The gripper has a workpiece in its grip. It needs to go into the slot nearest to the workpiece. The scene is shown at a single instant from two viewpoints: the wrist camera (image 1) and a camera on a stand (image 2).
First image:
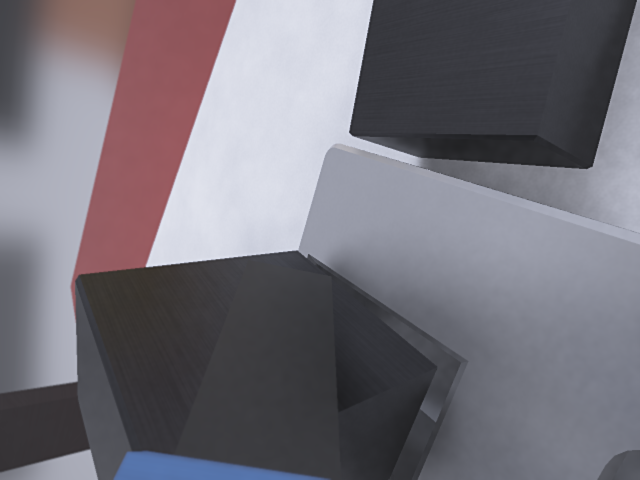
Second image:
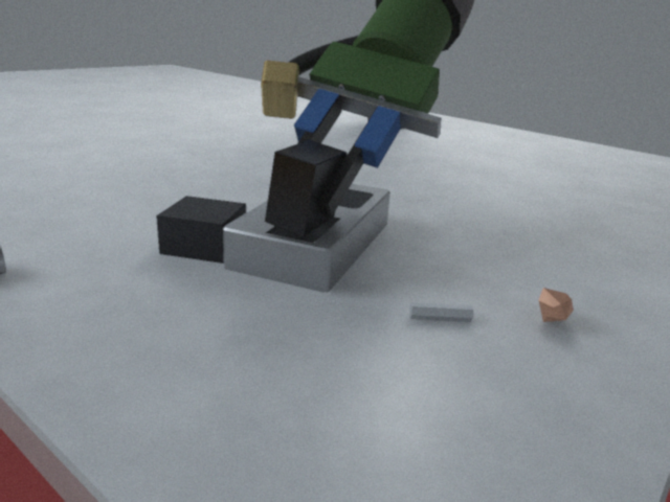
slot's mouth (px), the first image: [349, 362]
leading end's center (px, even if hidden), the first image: [341, 351]
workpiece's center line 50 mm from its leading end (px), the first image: [113, 427]
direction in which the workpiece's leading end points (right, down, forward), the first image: [0.78, -0.08, 0.62]
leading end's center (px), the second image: [300, 220]
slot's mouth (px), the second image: [304, 225]
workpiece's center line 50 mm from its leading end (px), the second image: [312, 153]
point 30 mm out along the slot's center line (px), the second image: [306, 185]
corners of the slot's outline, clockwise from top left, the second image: [268, 232], [298, 211], [338, 218], [312, 241]
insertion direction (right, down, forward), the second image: [-0.06, 0.91, 0.40]
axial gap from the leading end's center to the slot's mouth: 3.6 mm
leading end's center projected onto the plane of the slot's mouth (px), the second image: [300, 224]
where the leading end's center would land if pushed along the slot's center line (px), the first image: [351, 349]
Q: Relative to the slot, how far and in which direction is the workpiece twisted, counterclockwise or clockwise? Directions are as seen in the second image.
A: It's twisted 5° clockwise.
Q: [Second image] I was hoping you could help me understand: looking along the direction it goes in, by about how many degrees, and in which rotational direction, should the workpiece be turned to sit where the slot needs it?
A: 5° counterclockwise
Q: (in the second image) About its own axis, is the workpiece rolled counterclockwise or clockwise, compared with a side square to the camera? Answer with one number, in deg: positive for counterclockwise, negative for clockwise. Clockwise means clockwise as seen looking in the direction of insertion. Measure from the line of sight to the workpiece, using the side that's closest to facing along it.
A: -25
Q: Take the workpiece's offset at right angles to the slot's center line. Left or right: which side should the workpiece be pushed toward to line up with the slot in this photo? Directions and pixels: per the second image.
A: right
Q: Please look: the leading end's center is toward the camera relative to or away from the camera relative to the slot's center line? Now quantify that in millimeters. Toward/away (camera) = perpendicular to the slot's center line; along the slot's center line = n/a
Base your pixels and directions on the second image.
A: away, 0.5 mm
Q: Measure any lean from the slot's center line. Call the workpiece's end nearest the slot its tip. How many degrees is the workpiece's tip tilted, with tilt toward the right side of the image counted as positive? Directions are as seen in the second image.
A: -7°
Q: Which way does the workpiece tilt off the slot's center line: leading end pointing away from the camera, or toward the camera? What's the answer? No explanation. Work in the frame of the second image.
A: away
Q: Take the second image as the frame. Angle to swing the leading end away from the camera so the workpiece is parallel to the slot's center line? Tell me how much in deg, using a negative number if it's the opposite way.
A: -3
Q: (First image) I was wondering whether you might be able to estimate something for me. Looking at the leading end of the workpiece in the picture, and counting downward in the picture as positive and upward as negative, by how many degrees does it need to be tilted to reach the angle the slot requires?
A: +6°
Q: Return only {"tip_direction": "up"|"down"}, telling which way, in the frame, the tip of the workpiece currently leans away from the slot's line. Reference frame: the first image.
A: {"tip_direction": "up"}
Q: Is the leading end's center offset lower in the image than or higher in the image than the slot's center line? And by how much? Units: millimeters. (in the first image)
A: higher, 2.9 mm
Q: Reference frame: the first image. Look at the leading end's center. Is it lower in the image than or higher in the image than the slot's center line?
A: higher
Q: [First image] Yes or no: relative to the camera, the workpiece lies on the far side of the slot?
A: No
